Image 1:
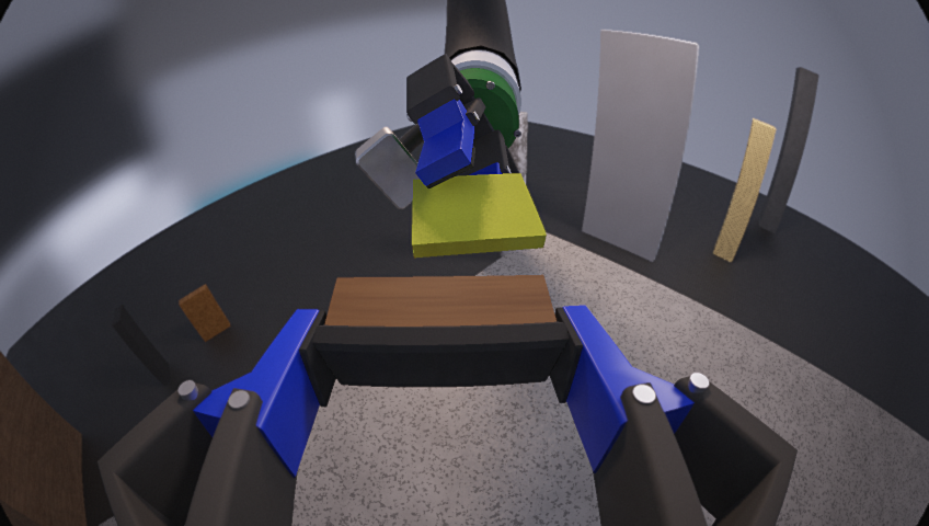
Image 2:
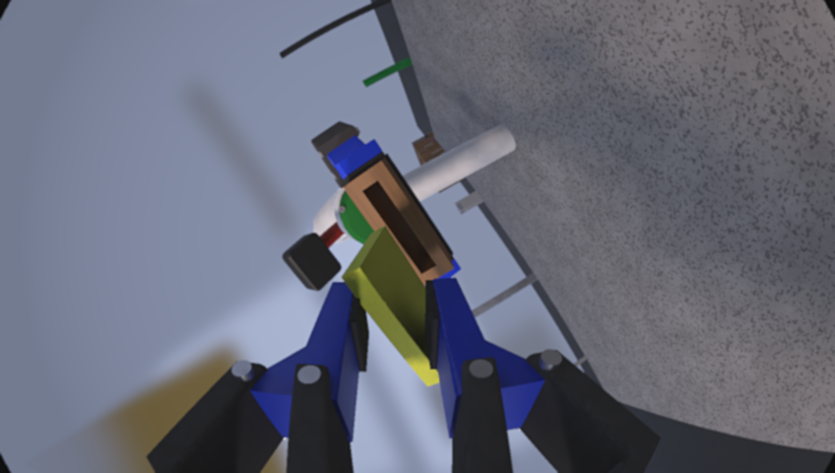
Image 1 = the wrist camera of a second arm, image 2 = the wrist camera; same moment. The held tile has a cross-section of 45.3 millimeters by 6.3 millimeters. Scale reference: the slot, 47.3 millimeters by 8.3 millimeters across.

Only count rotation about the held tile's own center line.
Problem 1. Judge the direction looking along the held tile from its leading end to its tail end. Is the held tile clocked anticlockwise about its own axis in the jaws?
No

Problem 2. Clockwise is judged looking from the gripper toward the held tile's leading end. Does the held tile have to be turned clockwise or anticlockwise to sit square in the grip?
Clockwise
